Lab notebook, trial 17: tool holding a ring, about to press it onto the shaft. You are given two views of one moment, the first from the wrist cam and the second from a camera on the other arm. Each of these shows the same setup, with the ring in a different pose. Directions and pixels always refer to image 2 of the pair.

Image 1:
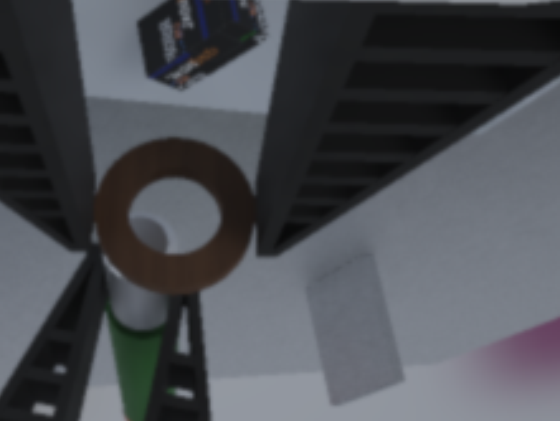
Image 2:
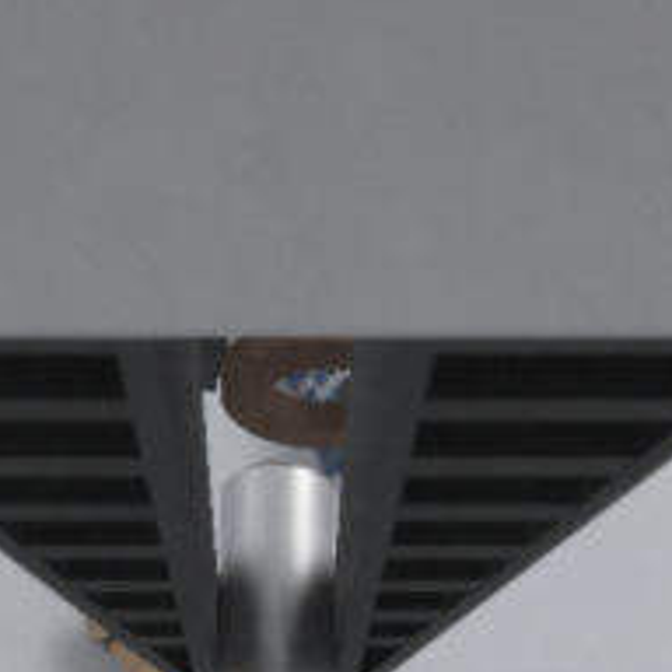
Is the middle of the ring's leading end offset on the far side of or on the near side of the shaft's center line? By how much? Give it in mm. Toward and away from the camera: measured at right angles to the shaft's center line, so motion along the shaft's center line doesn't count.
Far side, 0.8 mm
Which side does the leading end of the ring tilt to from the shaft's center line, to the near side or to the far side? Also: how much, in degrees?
Far side, 2.1°
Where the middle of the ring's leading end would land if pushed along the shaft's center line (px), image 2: (327, 483)
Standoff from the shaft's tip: 11.6 mm

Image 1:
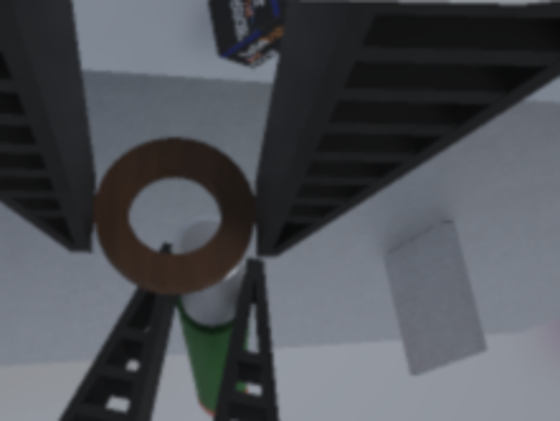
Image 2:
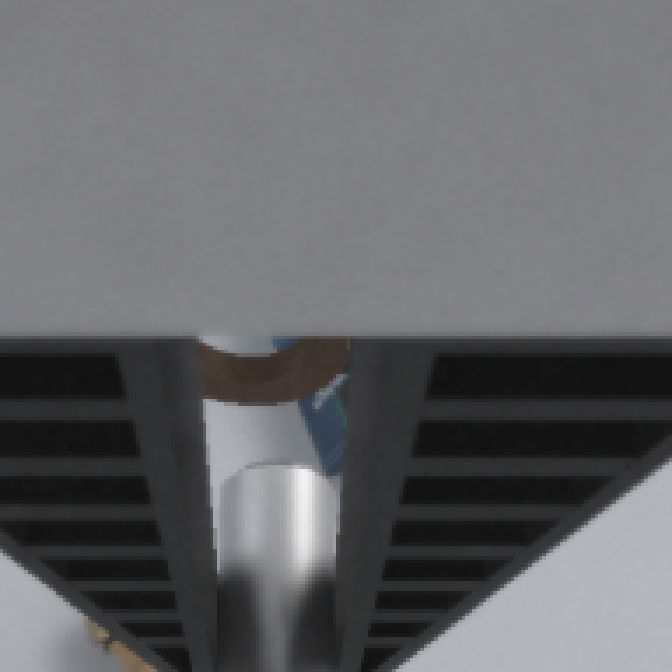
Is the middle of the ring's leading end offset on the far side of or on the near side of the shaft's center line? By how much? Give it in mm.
Near side, 2.6 mm
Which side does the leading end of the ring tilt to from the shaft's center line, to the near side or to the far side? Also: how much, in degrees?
Near side, 0.8°
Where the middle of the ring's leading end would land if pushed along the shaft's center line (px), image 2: (238, 469)
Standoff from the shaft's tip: 17.2 mm

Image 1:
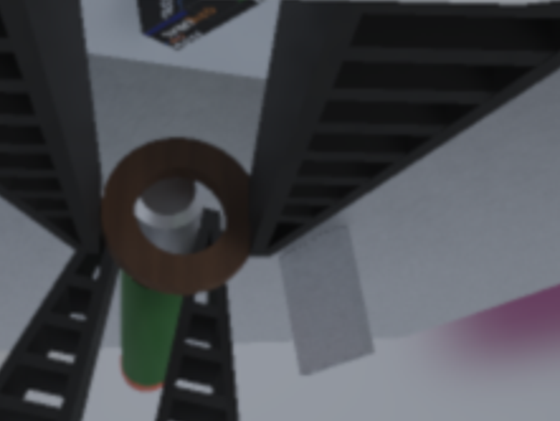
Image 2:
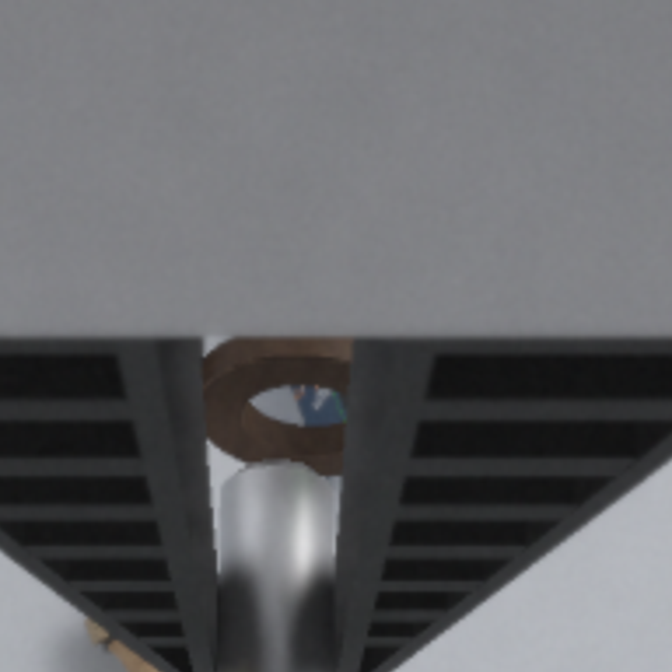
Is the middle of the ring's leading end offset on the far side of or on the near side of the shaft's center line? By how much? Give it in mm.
Near side, 7.0 mm
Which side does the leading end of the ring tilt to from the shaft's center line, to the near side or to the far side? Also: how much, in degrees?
Near side, 0.6°
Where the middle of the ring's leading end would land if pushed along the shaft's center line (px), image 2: (306, 452)
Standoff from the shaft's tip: 4.1 mm

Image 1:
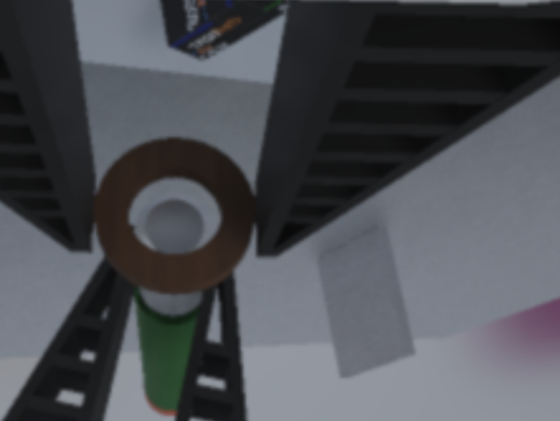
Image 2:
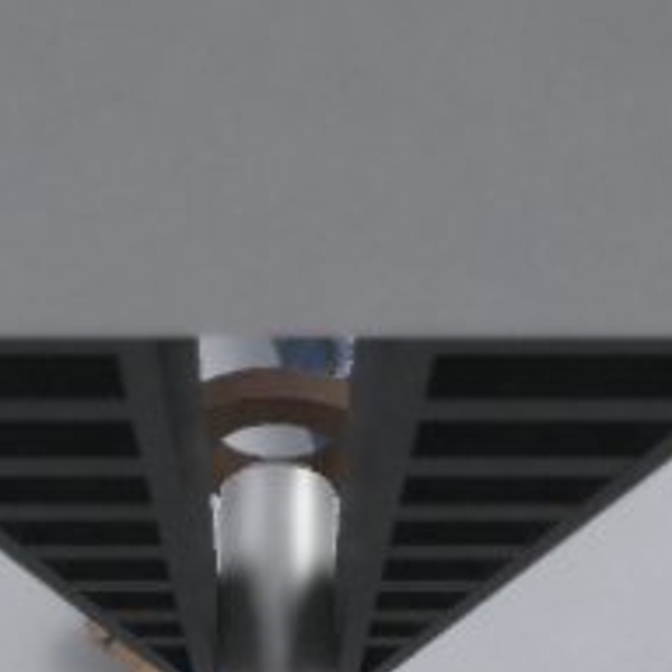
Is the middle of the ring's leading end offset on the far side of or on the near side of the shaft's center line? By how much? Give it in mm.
0.0 mm
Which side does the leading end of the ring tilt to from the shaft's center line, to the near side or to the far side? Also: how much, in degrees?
0.0°
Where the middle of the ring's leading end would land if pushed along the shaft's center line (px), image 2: (276, 480)
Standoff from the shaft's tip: 3.2 mm
